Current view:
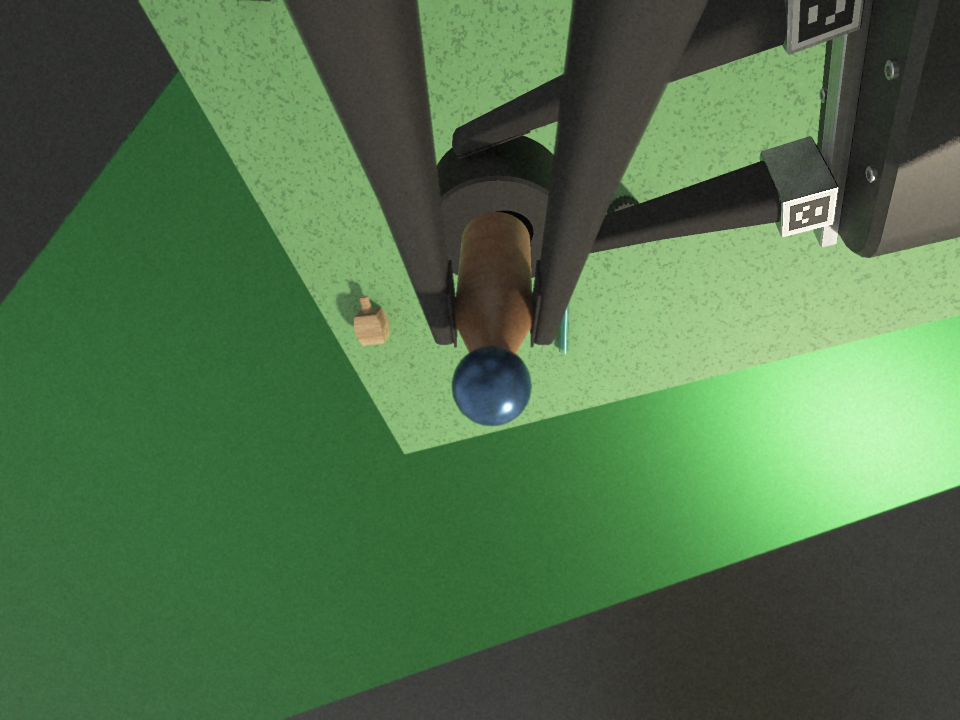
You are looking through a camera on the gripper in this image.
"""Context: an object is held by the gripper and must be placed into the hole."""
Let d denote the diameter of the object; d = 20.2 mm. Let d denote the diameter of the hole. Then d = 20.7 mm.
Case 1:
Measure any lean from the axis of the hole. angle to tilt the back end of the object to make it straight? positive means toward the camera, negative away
-8.5°

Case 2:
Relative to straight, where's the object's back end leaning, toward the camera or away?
It's leaning toward the camera.

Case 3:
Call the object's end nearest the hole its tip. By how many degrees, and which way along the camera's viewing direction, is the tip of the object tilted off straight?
8.5° away from the camera

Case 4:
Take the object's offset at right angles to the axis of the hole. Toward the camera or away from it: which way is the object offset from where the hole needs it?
Toward

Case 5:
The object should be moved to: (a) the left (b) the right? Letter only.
b
